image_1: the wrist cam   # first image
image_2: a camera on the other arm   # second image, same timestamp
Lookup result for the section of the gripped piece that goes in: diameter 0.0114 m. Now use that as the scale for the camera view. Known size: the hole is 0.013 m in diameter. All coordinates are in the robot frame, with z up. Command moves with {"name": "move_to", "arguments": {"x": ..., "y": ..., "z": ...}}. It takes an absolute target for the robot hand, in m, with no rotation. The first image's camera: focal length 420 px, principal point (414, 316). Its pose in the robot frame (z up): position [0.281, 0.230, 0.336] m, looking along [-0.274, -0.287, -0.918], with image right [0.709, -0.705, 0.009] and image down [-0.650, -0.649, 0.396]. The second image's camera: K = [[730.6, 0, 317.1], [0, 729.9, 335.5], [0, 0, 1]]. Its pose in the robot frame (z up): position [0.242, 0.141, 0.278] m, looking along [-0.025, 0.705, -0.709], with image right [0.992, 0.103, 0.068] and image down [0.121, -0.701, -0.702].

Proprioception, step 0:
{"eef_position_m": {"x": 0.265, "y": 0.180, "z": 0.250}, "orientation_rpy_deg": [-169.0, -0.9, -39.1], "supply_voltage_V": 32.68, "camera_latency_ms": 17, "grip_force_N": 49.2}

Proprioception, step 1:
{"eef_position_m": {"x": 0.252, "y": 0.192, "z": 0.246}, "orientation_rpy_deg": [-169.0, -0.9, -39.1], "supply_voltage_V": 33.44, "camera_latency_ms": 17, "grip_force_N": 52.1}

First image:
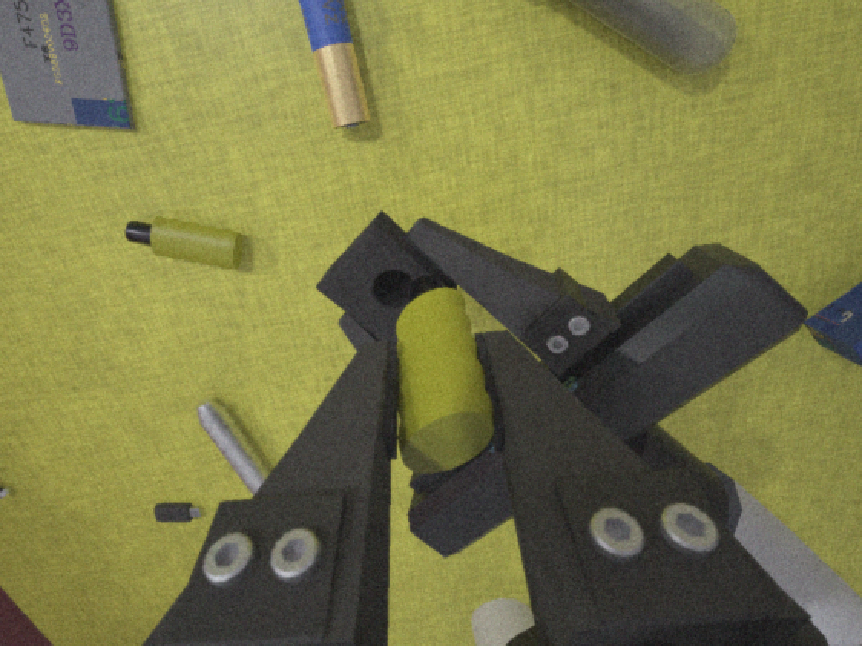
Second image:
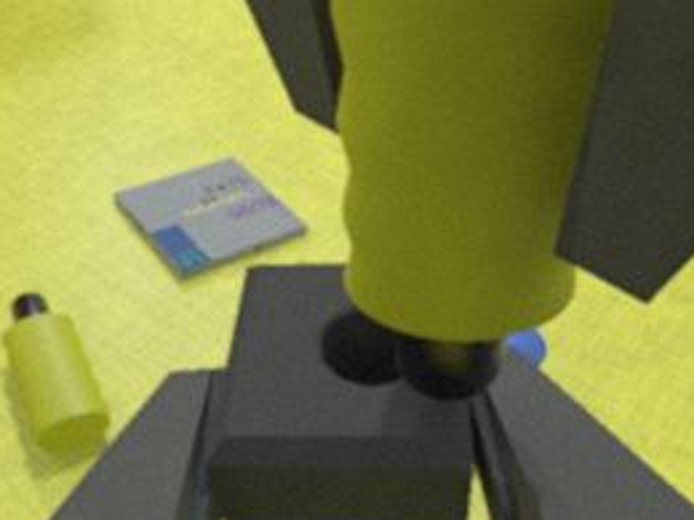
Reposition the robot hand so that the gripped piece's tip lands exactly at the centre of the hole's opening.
{"name": "move_to", "arguments": {"x": 0.244, "y": 0.198, "z": 0.241}}

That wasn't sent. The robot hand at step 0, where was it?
{"x": 0.265, "y": 0.180, "z": 0.250}

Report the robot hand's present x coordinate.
0.252 m

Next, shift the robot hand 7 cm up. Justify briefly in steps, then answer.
Now at {"x": 0.252, "y": 0.192, "z": 0.246}
Move by {"x": 0.000, "y": 0.000, "z": 0.070}
x: 0.252 + 0.000 = 0.252
y: 0.192 + 0.000 = 0.192
z: 0.246 + 0.070 = 0.316
Final answer: {"name": "move_to", "arguments": {"x": 0.252, "y": 0.192, "z": 0.316}}
